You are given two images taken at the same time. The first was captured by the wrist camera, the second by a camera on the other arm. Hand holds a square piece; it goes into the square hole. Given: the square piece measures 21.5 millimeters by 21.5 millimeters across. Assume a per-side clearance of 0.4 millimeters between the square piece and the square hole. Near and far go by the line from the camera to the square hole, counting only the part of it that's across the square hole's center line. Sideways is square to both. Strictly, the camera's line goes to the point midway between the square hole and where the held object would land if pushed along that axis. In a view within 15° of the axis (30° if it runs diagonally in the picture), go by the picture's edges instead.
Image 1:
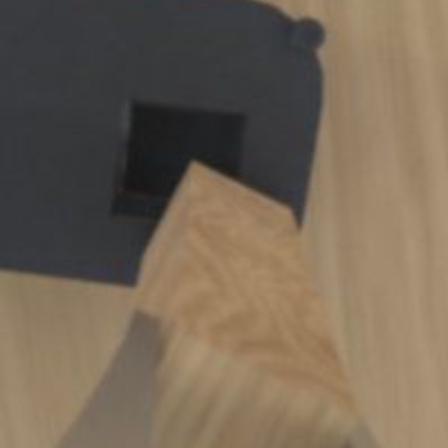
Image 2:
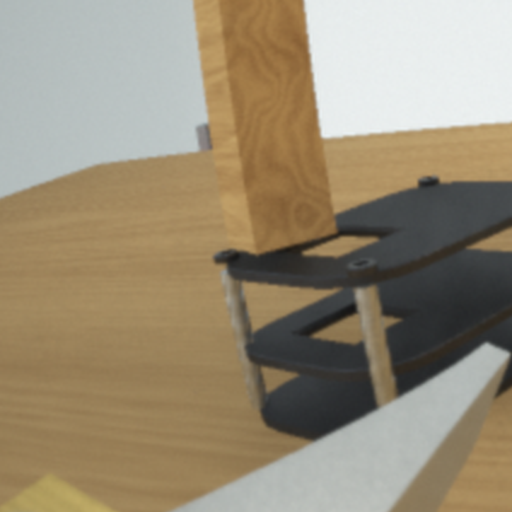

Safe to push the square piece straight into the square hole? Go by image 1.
Not yet. Roll the square piece 19° counterclockwise, as seen from its back end. Move the square piece 7.4 mm left and 12.6 mm up in the image. Then slide it straight in.

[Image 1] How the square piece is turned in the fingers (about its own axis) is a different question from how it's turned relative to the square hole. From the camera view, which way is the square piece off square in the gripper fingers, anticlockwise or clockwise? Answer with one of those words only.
clockwise

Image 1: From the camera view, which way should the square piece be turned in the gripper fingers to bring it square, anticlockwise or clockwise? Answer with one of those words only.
anticlockwise
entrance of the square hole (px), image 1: (178, 167)
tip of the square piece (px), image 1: (216, 232)
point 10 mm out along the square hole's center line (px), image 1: (179, 177)
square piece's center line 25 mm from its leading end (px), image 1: (217, 272)
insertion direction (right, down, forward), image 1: [-0.01, -0.20, 0.98]
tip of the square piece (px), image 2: (281, 239)
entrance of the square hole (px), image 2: (339, 239)
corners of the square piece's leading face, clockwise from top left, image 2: (229, 245), (304, 225), (337, 233), (256, 254)
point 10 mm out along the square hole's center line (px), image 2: (332, 200)
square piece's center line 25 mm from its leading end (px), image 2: (265, 139)
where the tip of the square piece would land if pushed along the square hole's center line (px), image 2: (283, 248)
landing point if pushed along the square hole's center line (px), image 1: (216, 229)
